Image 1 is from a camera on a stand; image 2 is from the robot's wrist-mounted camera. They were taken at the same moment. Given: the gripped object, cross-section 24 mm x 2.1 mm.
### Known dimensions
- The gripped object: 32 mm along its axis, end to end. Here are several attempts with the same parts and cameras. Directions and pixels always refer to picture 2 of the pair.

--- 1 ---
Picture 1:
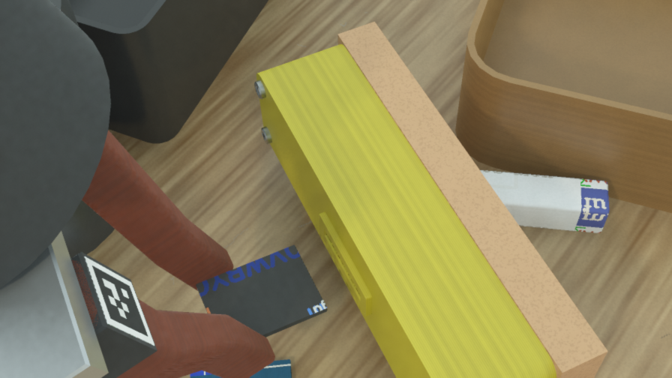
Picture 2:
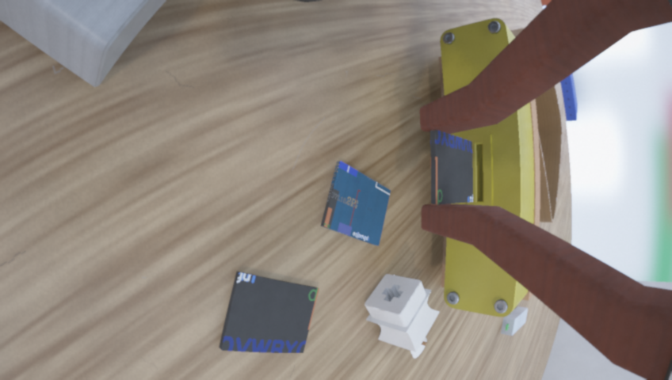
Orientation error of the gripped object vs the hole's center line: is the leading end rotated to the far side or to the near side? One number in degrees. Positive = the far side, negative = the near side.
0
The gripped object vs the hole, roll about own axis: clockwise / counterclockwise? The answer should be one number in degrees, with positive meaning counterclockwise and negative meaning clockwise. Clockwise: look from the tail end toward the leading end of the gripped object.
0
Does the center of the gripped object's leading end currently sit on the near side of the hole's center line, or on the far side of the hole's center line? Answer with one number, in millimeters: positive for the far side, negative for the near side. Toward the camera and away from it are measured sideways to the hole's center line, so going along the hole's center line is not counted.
0
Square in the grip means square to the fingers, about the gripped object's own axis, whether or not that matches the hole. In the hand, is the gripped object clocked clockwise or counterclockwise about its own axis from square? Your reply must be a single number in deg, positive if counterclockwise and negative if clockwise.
0
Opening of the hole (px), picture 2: [479, 172]

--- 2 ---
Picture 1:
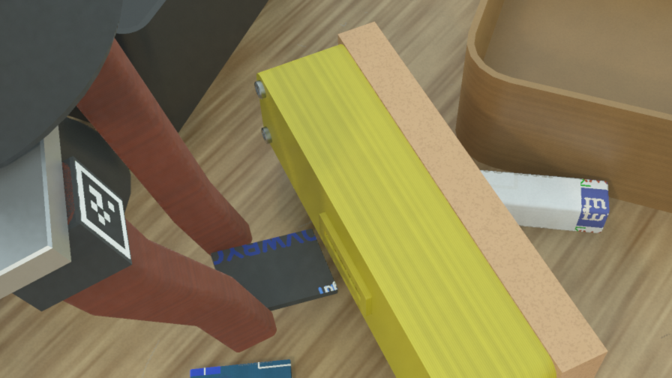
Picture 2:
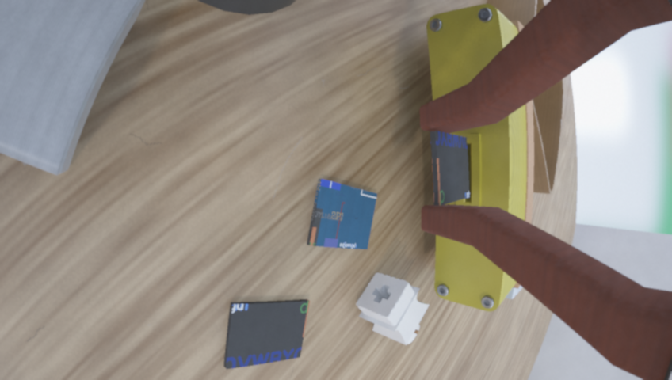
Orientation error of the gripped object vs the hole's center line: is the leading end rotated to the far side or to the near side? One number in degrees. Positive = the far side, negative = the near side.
7
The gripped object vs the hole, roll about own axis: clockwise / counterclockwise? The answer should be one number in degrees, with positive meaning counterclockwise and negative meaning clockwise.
4
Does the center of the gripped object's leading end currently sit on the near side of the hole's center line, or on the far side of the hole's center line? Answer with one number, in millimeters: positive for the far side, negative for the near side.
-2
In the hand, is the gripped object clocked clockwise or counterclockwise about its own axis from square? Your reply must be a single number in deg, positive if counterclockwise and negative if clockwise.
1
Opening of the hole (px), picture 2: [467, 173]

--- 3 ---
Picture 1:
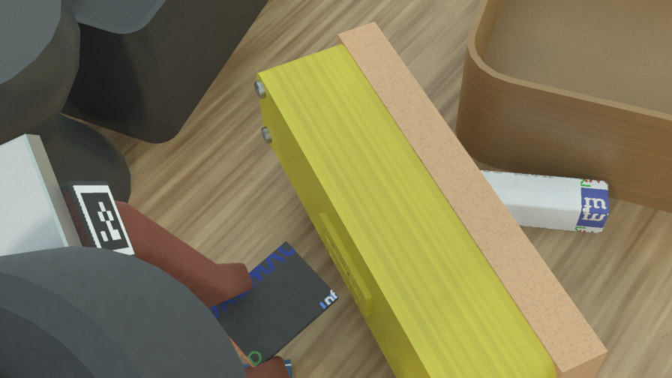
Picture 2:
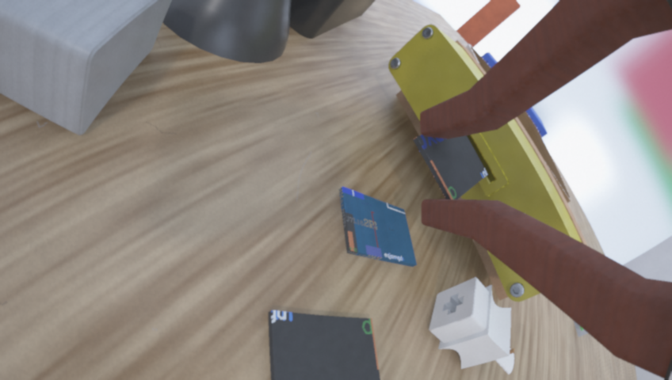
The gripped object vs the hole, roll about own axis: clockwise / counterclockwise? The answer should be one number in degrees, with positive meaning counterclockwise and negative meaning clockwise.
-7
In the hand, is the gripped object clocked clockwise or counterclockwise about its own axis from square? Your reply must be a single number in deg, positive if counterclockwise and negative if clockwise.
23
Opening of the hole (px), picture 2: [478, 155]

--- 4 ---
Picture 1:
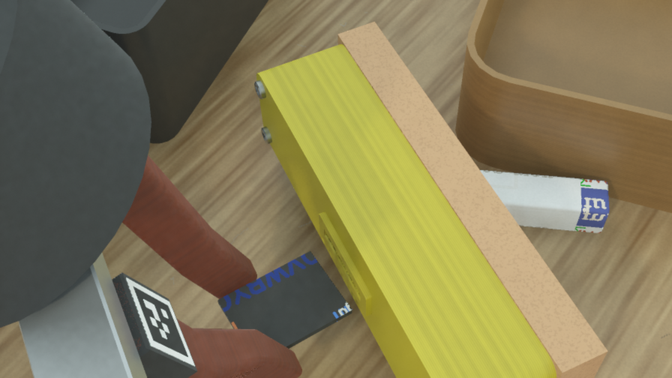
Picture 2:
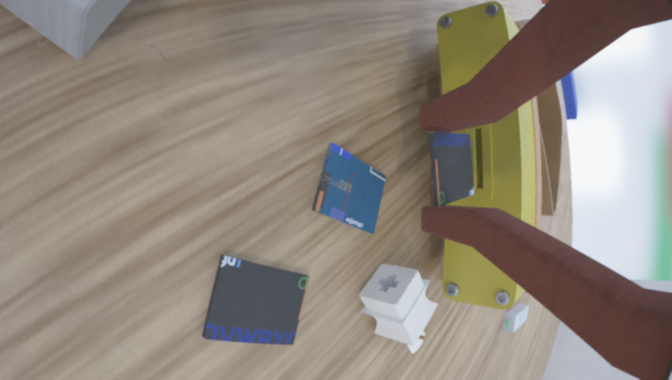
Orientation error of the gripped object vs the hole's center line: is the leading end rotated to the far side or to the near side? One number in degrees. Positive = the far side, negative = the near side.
2
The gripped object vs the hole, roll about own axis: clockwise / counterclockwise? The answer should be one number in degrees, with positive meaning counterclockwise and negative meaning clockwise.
0
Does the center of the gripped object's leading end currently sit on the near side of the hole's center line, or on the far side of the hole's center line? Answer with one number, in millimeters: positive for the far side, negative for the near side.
1
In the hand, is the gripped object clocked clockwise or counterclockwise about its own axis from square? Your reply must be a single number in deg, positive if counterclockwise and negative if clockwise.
1
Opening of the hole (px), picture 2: [478, 158]

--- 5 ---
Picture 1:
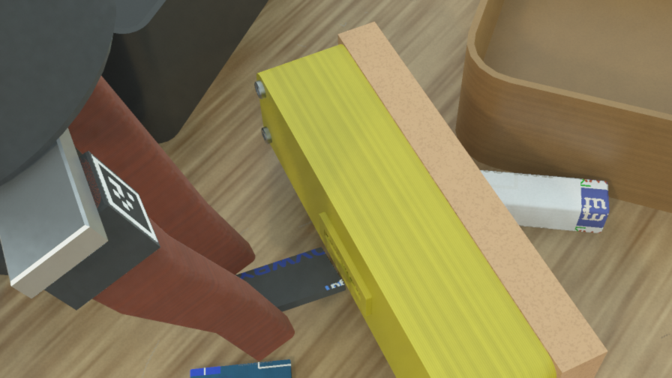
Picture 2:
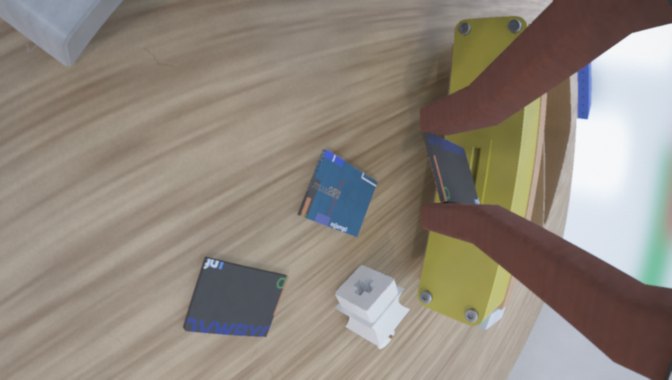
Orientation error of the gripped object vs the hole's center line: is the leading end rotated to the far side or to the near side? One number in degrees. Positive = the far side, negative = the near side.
0
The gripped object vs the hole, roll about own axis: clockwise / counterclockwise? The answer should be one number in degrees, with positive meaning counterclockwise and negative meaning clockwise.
28
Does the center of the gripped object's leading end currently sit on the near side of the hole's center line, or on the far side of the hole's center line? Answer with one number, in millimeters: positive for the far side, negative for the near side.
0
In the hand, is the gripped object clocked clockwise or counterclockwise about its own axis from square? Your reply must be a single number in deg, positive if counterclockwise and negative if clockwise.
18
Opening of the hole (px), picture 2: [472, 177]

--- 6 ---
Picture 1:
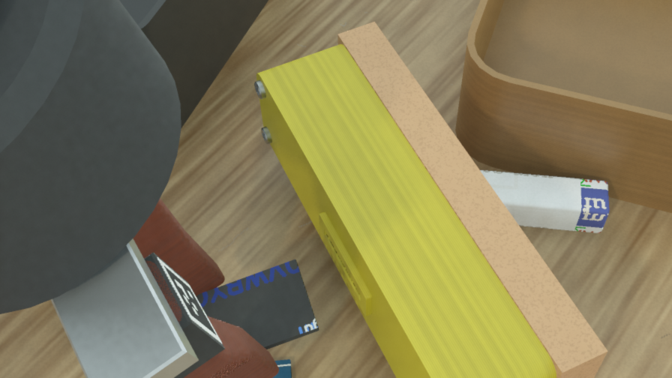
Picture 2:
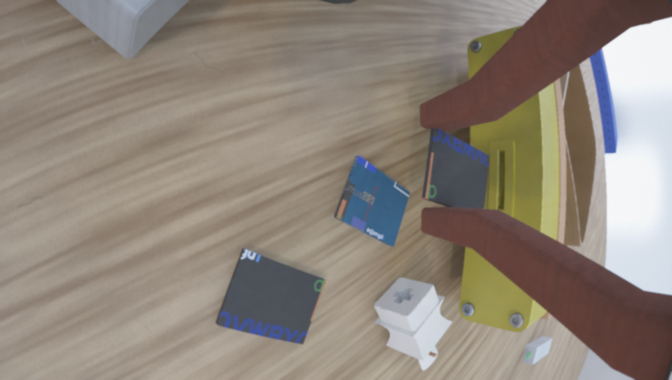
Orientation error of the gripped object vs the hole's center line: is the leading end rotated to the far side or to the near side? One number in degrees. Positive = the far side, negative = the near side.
-11
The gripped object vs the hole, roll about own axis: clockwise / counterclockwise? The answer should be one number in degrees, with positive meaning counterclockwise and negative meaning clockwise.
0
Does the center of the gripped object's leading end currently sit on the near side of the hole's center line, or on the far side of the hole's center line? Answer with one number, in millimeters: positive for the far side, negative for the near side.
0
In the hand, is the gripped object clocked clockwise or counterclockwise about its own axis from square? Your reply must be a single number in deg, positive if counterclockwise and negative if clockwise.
2
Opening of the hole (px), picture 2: [501, 179]
